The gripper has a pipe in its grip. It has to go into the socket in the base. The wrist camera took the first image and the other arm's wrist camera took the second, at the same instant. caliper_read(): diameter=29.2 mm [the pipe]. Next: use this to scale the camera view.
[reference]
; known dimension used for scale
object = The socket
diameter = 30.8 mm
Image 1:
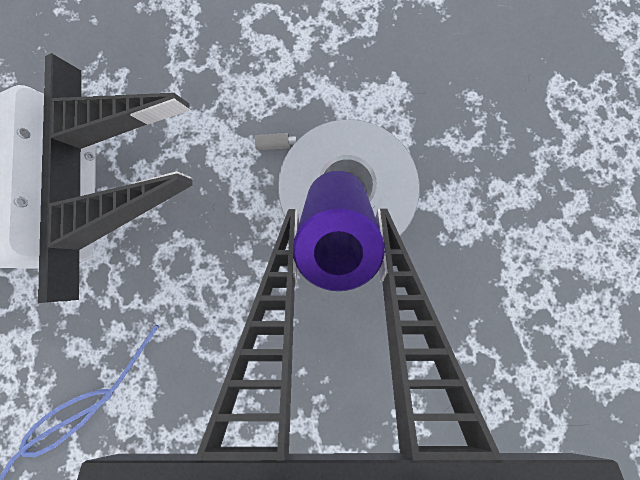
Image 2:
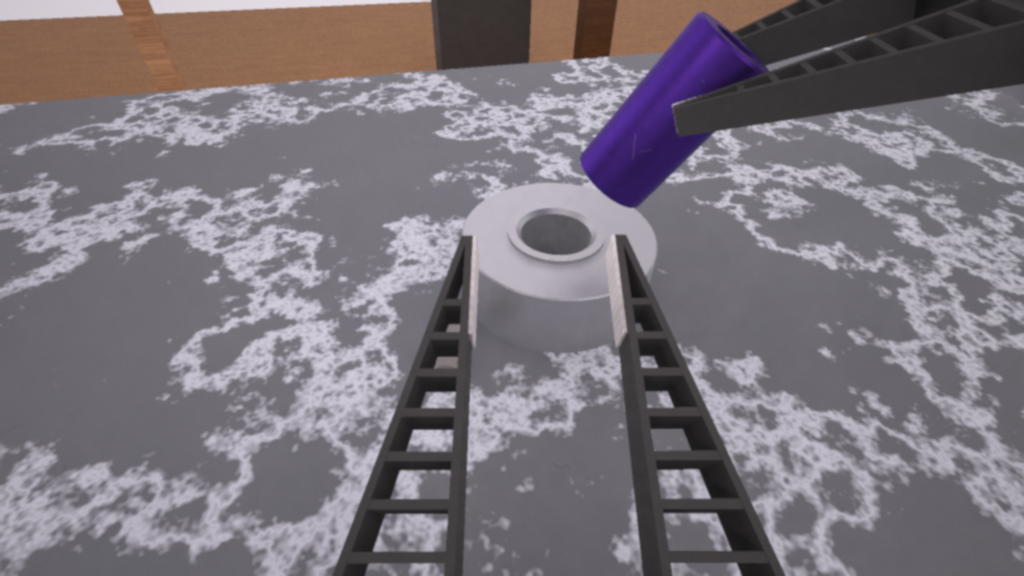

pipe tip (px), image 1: x=336, y=200
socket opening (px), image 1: x=347, y=183
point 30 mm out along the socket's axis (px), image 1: x=352, y=165
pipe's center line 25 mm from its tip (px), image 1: x=337, y=218
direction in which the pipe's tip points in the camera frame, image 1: [0.05, -0.41, 0.91]
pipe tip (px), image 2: x=611, y=178
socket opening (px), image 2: x=556, y=230
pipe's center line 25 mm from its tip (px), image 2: x=659, y=126
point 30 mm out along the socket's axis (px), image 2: x=562, y=167
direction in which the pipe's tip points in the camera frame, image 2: [-0.52, 0.57, 0.64]
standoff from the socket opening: 31 mm
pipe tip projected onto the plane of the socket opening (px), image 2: x=599, y=244
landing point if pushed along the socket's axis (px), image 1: x=334, y=213
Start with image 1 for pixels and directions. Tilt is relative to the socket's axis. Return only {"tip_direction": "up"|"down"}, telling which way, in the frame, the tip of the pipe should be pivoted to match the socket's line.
{"tip_direction": "down"}
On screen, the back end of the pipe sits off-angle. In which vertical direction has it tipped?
Down
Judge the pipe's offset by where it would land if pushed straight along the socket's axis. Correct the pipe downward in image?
No
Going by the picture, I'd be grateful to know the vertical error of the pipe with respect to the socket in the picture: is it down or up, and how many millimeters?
Down, 18 mm
